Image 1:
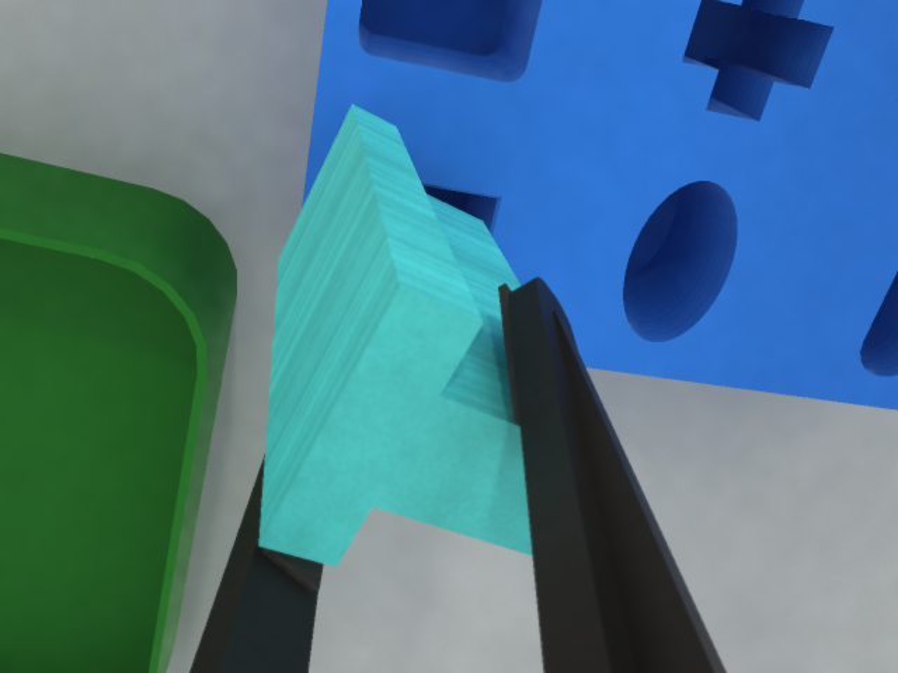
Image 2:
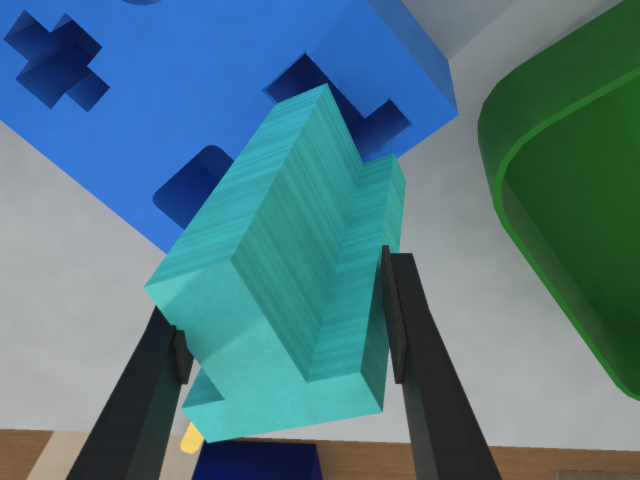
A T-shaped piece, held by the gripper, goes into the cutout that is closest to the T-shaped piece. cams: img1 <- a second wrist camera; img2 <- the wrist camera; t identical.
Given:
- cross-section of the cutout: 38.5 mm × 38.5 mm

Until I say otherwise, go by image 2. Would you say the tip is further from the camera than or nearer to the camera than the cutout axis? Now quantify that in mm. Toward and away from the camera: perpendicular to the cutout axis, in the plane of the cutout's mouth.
further, 5.5 mm

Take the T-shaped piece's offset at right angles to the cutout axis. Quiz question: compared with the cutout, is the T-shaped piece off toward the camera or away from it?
Away from it

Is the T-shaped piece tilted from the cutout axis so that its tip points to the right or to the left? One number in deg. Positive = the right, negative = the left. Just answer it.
4

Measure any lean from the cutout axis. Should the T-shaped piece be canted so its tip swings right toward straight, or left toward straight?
Left
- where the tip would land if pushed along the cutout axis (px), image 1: (391, 205)
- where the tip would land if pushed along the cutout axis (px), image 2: (330, 134)
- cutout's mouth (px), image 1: (411, 221)
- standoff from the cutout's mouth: 10.0 mm
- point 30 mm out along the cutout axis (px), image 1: (417, 270)
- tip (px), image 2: (327, 148)
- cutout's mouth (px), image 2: (326, 117)

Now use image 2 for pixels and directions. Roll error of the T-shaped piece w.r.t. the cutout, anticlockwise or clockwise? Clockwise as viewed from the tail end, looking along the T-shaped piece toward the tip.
clockwise

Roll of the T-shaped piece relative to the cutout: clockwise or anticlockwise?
clockwise

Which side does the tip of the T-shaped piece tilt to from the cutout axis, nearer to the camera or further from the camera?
further

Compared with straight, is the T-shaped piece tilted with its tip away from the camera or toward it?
It's tilted with its tip away from the camera.
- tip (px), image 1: (392, 219)
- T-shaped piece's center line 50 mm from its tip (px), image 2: (292, 233)
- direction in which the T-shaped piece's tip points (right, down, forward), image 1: [-0.17, -0.46, 0.87]

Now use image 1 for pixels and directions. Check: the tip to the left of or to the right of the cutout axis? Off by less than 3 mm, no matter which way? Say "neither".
left

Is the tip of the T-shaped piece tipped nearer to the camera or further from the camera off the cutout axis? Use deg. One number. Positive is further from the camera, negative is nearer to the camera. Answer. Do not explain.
-1

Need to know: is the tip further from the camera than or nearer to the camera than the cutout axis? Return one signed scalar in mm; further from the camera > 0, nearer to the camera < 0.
-4.3

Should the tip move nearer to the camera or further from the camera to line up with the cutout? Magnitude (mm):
further, 4.3 mm
